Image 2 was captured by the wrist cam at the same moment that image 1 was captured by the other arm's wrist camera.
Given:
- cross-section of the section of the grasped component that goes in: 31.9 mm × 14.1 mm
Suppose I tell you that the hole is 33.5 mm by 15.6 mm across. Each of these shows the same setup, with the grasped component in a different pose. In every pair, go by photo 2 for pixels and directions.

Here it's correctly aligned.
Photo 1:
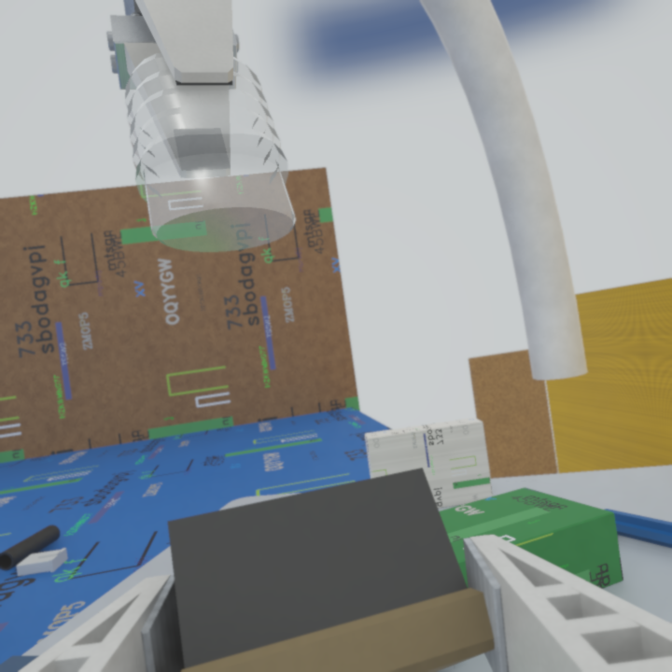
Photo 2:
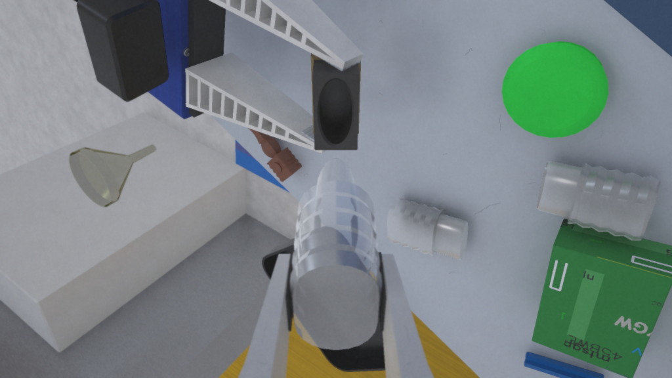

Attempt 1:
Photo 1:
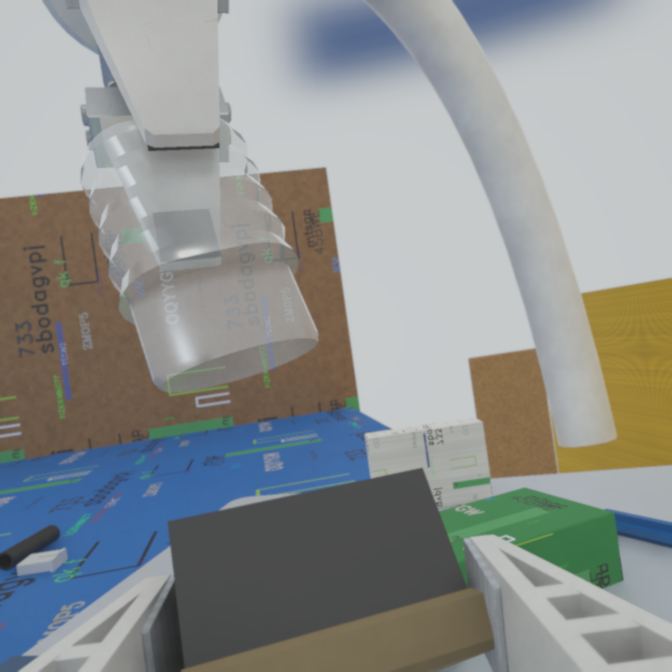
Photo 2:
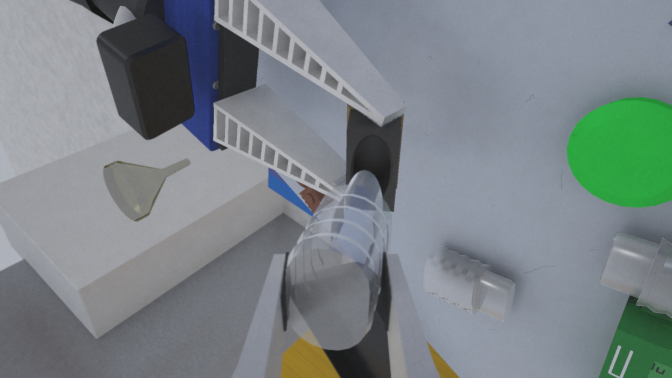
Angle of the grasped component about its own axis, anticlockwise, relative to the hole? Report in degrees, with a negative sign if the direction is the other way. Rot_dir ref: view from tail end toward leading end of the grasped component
0
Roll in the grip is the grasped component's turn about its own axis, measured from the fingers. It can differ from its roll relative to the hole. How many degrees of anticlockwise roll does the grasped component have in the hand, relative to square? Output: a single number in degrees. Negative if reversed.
-2
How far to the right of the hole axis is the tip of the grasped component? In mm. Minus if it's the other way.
-1.7
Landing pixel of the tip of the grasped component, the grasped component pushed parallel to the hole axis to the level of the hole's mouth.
(367, 166)

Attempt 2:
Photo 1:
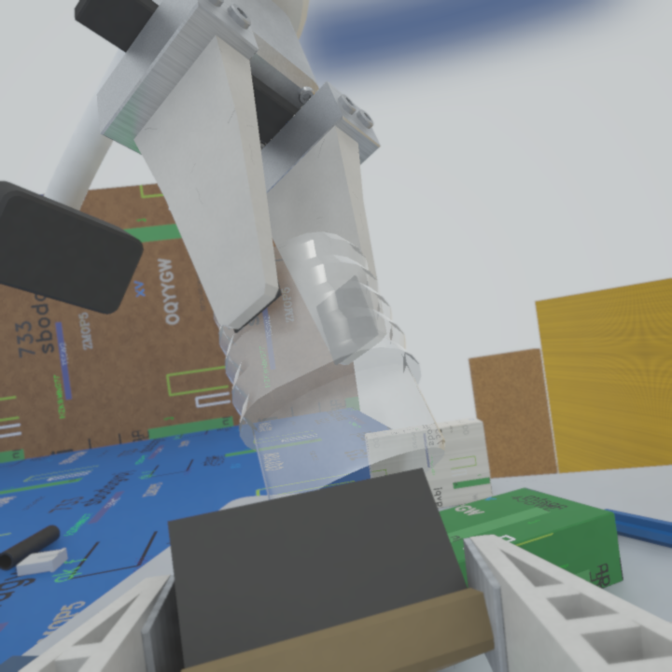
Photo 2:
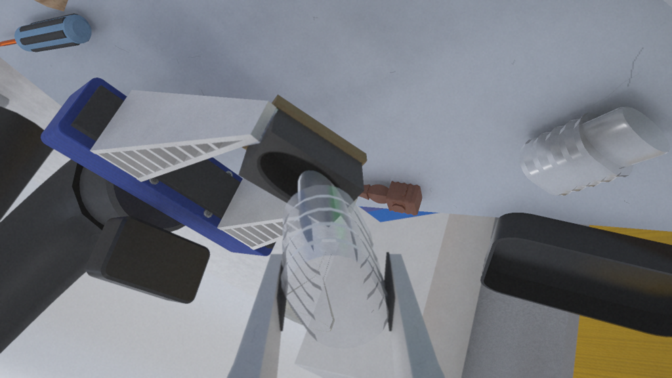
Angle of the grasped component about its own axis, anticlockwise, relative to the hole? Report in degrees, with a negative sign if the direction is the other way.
-28
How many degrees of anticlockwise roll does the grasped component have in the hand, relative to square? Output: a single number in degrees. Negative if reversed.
25
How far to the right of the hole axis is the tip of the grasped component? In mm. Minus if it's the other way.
8.7
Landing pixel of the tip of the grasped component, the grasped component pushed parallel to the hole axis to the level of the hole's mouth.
(325, 202)

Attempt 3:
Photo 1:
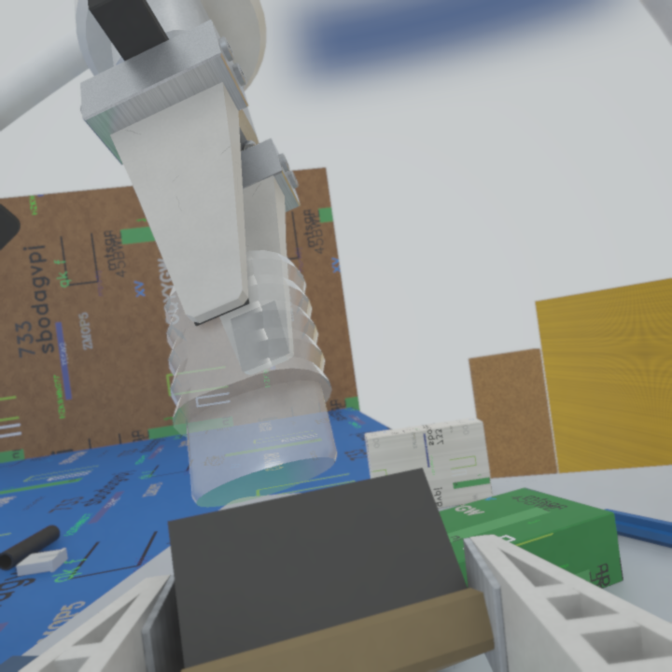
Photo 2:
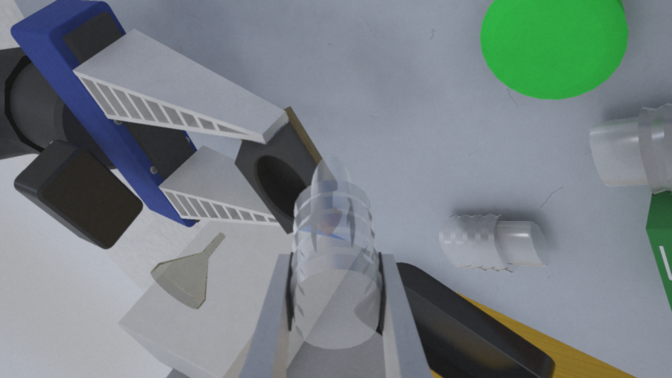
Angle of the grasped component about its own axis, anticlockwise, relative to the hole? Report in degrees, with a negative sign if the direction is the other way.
-27
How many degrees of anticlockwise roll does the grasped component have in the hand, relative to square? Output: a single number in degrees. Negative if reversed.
0
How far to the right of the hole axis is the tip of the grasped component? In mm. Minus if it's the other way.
16.9
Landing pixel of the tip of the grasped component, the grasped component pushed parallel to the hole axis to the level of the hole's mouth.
(331, 169)
